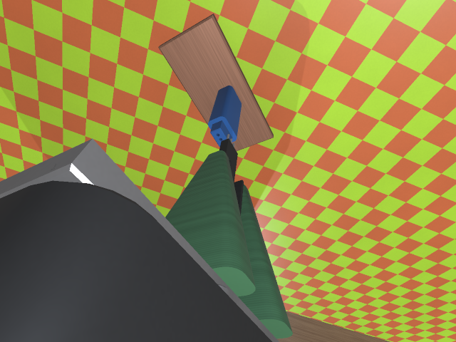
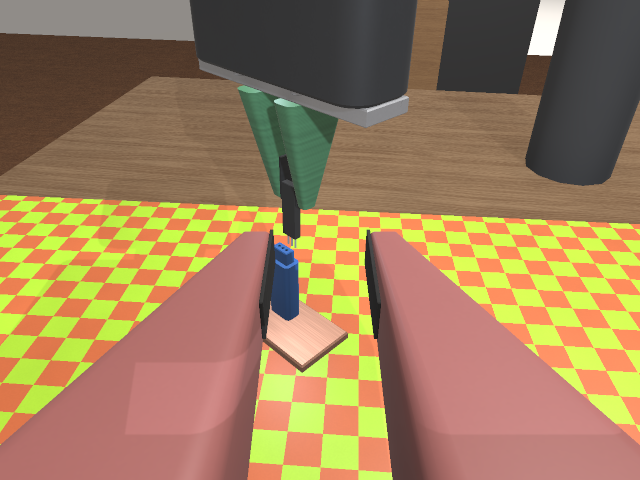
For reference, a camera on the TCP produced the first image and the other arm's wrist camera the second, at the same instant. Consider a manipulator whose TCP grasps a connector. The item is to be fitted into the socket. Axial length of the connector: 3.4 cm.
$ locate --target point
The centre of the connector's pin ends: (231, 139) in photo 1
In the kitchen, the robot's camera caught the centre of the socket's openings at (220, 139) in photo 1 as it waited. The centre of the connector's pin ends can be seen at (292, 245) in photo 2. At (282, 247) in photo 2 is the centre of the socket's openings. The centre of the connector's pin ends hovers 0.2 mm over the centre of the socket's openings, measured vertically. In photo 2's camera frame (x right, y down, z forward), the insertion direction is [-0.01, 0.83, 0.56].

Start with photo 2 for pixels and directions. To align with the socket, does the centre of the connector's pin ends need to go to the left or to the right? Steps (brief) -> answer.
Tip at (292, 245), socket at (282, 247)
Gap along the axis ≈ 0.2 mm
Pushed straight in, it lands at (292, 245)
Its miss has a component of 9.1 px to the right
Scale that way ≈ 2.08 px/mm
Offset = 9.1 / 2.08 = 4.4 mm
So: Left

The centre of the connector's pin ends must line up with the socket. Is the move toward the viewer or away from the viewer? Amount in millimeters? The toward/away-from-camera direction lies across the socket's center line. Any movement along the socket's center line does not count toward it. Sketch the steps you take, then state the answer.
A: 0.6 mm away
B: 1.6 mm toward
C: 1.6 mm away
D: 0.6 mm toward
Photo 2: tip at (292, 245), socket at (282, 247)
Photo 1: tip at (231, 139), socket at (220, 139)
Let g be the gap along the axis, d the offset away from photo 2's camera, and s the offset to the right in photo 2
s ≈ 4.4 mm
In photo 2 it looks 1.0 mm out along the axis: 0.82 g + 0.57 d - 0.01 s = 1.0
In photo 1 it looks -1.1 mm out along the axis: 0.57 g - 0.82 d + 0.03 s = -1.1
Solving: g = 0.2 mm, d = 1.6 mm
So: B

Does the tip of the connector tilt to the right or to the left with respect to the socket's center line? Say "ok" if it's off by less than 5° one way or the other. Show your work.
Tip at (292, 245)
30 mm back along its center line: (290, 190)
If it were straight, that would be at (290, 190)
The difference has a component of 0.0 px to the left
At about 2.24 px/mm, that's 0.0 / 2.24 = 0.0 mm
Its back end leans asin(0.0 / 30) = 0° that way
So: ok
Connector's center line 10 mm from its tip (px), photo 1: (228, 152)
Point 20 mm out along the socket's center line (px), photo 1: (214, 168)
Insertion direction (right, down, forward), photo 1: [0.11, -0.64, 0.76]
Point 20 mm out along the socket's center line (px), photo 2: (281, 211)
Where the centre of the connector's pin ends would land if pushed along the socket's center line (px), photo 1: (231, 139)
